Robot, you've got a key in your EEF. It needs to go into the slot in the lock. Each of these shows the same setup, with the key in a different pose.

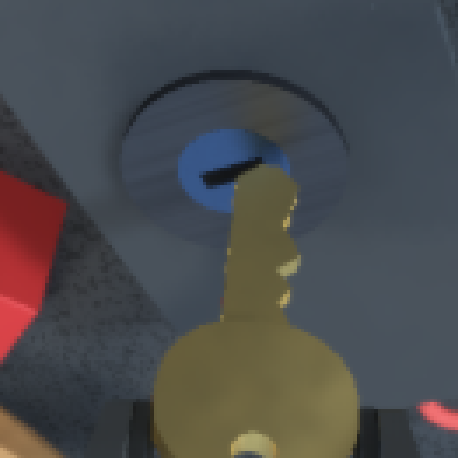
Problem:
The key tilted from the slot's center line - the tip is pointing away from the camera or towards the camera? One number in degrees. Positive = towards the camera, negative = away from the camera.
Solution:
-2
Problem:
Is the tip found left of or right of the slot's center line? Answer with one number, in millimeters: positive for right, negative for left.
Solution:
4
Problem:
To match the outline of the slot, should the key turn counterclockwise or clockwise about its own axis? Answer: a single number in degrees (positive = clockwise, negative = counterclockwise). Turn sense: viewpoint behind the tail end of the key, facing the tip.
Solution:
-30
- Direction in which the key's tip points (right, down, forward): [0.05, -0.65, 0.76]

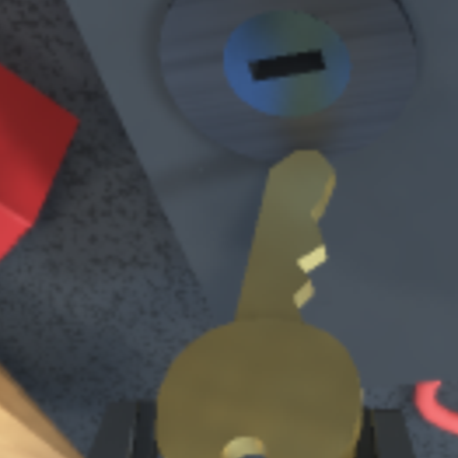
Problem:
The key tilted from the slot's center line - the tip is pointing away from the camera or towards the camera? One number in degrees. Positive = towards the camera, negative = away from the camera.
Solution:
4
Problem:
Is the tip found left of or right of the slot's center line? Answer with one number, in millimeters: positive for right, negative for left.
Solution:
4
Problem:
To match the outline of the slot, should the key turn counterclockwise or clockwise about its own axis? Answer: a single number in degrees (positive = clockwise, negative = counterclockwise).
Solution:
-6
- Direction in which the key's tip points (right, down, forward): [0.17, -0.71, 0.68]

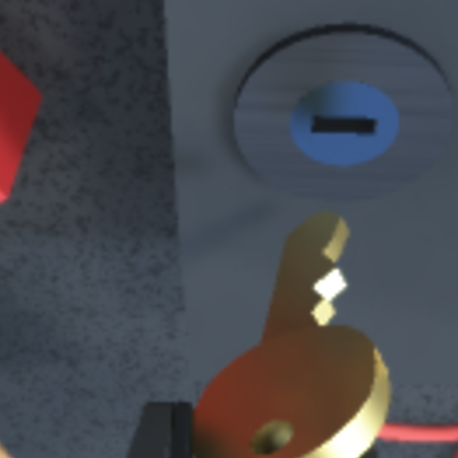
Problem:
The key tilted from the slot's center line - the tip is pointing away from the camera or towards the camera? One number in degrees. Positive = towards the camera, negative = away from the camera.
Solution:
-16
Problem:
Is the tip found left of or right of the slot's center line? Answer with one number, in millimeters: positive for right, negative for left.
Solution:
-3
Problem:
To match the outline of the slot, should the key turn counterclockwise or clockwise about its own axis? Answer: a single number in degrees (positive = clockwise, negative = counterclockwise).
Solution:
29
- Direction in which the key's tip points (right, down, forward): [0.15, -0.47, 0.87]

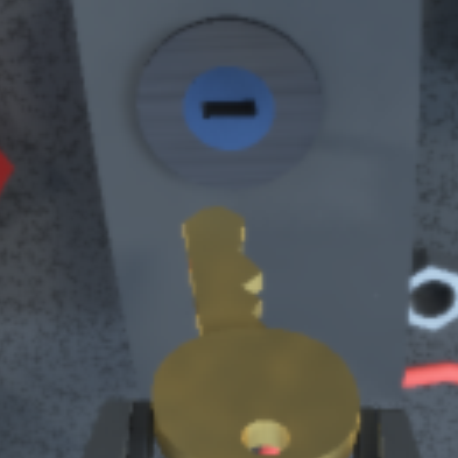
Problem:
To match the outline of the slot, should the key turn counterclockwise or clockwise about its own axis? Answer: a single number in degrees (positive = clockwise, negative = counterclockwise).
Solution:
-5
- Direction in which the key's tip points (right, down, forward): [-0.16, -0.49, 0.86]

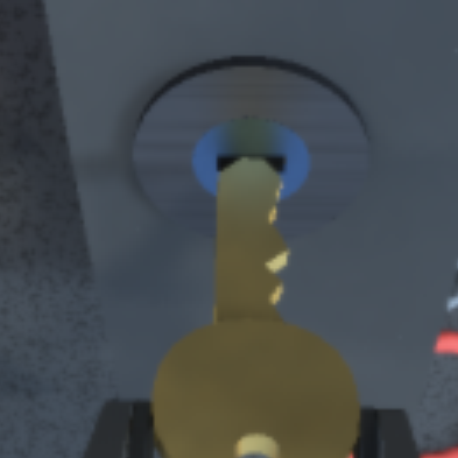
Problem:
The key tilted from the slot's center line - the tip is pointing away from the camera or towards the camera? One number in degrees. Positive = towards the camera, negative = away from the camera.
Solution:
-1
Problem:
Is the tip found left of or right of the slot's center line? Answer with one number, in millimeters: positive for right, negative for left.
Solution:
0
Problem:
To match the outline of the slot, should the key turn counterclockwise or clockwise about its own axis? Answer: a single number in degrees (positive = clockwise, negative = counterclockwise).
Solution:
-4
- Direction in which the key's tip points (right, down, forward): [-0.02, -0.68, 0.73]

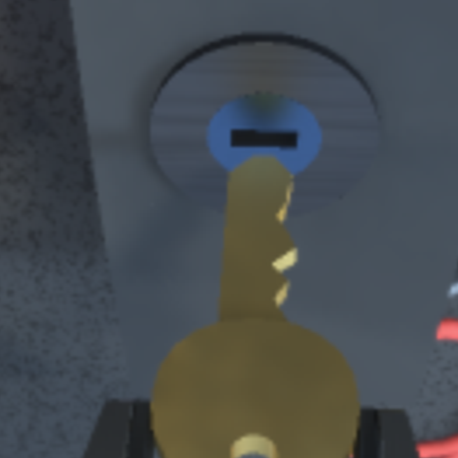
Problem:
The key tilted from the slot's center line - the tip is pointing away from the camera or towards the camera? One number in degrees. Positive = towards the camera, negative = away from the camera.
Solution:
0
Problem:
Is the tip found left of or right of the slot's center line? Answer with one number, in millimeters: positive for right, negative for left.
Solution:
0
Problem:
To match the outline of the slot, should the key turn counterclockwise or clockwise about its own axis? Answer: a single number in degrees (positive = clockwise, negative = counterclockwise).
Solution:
0
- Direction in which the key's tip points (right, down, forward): [0.03, -0.69, 0.72]

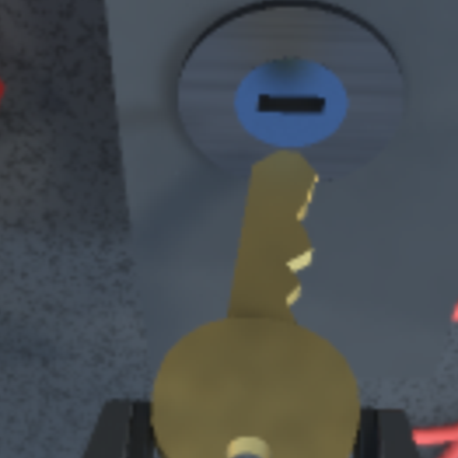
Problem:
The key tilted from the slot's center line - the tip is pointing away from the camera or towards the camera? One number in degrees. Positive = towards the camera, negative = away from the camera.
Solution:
2
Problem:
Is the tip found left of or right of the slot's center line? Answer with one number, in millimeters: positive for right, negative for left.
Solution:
0
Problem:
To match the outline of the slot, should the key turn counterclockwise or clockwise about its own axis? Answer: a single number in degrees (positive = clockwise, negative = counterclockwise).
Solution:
-3
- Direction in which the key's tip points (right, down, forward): [0.11, -0.71, 0.70]

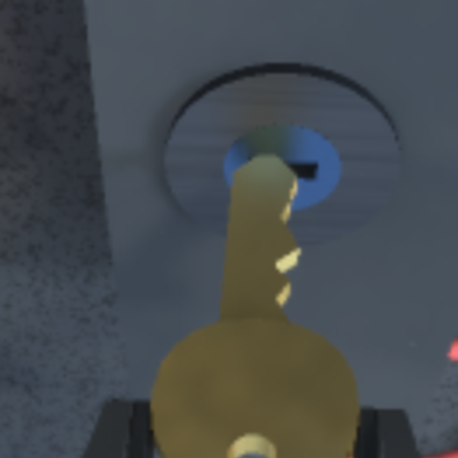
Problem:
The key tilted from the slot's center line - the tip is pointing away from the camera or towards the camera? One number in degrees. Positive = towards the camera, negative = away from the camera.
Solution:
0
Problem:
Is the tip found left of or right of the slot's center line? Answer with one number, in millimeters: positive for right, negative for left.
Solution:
-2
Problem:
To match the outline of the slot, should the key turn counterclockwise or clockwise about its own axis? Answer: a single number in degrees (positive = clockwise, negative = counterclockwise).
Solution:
1
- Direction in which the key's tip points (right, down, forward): [0.04, -0.69, 0.72]
